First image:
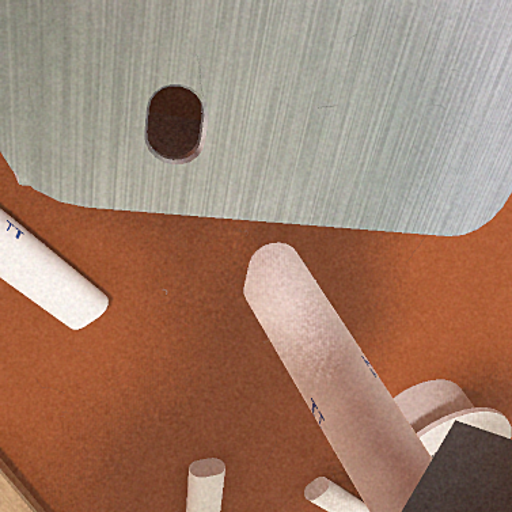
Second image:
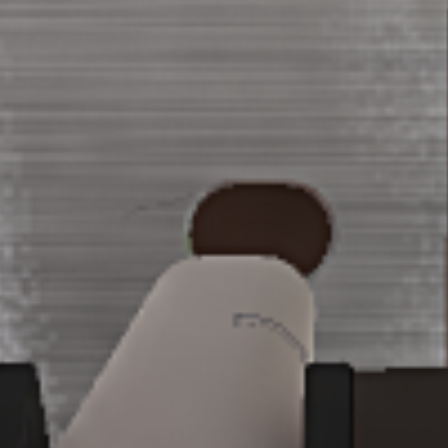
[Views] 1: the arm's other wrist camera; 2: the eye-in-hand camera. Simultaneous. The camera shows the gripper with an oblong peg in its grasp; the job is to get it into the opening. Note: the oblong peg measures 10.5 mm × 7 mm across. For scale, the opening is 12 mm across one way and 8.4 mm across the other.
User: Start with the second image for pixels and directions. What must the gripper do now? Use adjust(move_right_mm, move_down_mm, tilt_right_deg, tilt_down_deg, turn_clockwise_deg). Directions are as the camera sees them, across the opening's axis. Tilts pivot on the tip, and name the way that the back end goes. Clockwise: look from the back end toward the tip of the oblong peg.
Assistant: adjust(0.3, 0.0, 0, 0, 0)
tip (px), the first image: [271, 276]
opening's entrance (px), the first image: [176, 126]
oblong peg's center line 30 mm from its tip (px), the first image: [368, 433]
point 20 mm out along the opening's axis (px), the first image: [220, 197]
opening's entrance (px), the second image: [260, 234]
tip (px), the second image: [232, 310]
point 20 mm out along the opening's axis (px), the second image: [249, 268]
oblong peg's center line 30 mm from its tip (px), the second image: [200, 410]
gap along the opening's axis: 39.4 mm
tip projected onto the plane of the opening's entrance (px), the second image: [256, 234]
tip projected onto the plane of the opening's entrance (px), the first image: [177, 124]
